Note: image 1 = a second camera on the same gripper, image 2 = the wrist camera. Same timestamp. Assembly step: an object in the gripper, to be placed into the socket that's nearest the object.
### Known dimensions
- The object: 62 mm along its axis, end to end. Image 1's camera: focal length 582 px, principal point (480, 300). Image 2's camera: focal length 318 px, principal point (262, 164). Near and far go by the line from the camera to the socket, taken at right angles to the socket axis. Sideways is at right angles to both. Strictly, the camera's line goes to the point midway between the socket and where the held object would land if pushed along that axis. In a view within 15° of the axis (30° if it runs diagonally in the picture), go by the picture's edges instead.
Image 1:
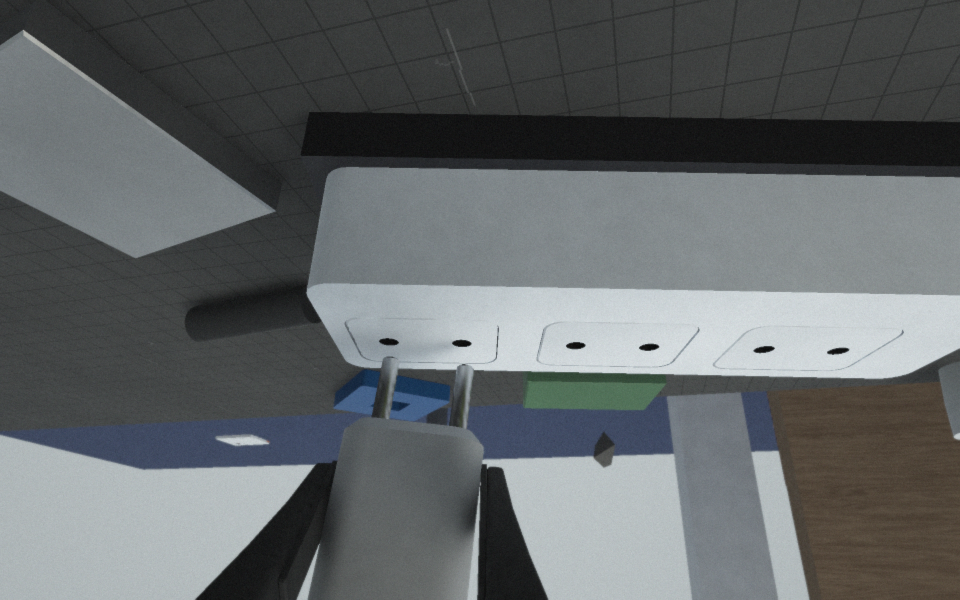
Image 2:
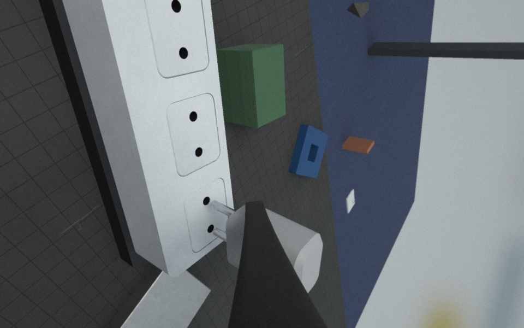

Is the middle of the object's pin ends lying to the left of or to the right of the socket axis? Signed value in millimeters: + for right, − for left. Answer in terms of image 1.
+1
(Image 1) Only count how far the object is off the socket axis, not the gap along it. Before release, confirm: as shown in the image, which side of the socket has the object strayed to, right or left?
Right
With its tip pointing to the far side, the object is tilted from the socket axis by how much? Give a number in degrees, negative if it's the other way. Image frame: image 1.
-1
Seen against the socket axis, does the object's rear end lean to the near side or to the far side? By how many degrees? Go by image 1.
far side, 1°
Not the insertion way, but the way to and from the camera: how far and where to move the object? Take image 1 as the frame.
1 mm farther from the camera
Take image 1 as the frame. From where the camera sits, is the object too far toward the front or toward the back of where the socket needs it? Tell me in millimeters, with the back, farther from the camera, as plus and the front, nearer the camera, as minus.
-1 mm
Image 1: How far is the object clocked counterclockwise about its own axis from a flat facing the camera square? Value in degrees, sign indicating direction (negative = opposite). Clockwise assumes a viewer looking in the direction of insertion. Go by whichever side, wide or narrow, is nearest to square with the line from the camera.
+8
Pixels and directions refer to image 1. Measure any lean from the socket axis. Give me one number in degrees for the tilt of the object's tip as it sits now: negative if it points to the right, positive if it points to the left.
-5°
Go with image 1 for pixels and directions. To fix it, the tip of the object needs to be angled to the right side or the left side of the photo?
It needs to be angled to the left side.
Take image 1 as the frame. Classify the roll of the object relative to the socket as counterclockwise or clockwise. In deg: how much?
0°
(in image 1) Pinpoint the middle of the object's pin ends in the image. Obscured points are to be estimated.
(428, 362)
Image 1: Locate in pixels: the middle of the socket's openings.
(425, 342)
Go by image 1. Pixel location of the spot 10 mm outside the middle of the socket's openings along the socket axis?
(422, 379)
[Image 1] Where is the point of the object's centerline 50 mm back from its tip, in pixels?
(393, 579)
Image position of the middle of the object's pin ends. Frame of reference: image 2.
(214, 217)
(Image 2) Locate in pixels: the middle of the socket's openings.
(208, 215)
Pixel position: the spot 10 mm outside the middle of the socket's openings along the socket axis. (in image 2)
(221, 220)
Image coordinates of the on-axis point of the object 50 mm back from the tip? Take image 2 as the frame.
(289, 259)
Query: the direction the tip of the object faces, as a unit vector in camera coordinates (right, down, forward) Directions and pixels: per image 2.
[-0.79, -0.30, 0.53]
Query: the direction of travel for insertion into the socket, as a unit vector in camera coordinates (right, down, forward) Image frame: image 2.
[-0.79, -0.22, 0.57]
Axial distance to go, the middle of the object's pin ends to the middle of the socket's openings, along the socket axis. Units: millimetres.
6 mm
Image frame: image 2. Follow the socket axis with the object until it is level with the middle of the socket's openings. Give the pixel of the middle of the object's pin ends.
(206, 214)
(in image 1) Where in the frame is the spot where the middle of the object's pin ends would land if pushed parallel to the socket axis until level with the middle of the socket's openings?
(429, 341)
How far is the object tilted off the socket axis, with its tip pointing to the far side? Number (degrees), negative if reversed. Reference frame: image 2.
-4
